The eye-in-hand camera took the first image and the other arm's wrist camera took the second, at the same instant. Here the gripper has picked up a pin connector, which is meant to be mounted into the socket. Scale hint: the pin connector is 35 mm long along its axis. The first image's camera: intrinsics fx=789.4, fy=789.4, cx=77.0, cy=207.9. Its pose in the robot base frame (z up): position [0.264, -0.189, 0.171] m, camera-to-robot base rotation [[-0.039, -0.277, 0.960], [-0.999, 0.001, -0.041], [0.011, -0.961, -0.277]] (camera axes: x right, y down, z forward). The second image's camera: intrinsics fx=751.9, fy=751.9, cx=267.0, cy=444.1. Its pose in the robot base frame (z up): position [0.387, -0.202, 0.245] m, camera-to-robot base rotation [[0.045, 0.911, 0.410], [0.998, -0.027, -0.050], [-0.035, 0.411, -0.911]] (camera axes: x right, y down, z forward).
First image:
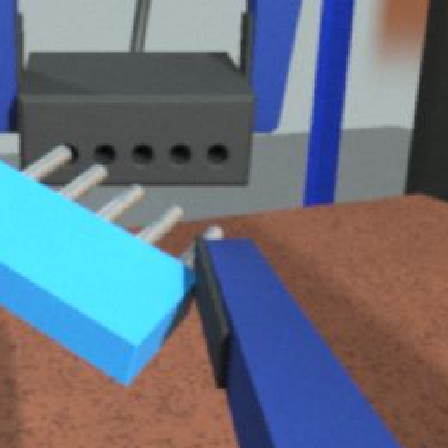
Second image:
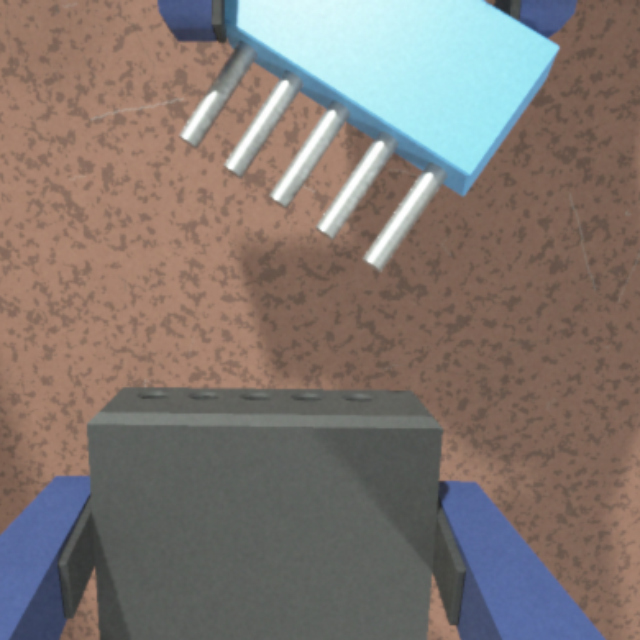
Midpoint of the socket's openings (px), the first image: [142, 156]
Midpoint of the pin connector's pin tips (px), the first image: [136, 192]
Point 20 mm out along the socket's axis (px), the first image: [149, 193]
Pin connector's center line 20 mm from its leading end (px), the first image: [72, 246]
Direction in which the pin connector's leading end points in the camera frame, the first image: [0.57, -0.45, 0.69]
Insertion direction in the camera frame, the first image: [0.01, -0.41, 0.91]
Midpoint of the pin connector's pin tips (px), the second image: [277, 202]
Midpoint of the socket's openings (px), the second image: [256, 396]
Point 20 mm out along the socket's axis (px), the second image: [257, 264]
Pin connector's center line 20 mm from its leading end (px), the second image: [360, 78]
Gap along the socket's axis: 28.7 mm
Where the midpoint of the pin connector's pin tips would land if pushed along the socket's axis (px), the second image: [275, 402]
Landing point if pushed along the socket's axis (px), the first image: [128, 138]
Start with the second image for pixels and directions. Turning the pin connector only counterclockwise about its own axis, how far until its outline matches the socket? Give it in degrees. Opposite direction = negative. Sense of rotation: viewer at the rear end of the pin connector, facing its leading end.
+13
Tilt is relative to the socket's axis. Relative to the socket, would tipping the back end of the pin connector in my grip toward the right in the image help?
No
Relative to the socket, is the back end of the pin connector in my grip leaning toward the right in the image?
Yes
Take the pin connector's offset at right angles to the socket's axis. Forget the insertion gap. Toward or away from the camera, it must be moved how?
Away from the camera
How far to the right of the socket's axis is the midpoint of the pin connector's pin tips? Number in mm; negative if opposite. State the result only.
+2.9
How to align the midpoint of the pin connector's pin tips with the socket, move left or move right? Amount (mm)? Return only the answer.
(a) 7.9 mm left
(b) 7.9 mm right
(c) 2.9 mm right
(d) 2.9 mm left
d
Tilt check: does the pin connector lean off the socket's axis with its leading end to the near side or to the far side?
Near side
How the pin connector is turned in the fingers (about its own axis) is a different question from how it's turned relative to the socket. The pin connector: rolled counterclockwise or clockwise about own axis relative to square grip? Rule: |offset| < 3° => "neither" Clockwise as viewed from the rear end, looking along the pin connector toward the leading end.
Clockwise
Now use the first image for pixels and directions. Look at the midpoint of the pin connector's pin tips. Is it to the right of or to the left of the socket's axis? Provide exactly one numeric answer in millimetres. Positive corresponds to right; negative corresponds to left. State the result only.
-2.2
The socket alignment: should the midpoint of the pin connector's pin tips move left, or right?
Right
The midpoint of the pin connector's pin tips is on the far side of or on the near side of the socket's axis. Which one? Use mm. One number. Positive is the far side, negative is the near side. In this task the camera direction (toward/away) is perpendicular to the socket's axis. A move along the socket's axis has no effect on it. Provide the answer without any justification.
-4.4
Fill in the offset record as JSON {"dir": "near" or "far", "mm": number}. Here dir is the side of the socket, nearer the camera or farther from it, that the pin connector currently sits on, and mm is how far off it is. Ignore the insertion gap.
{"dir": "near", "mm": 4.4}
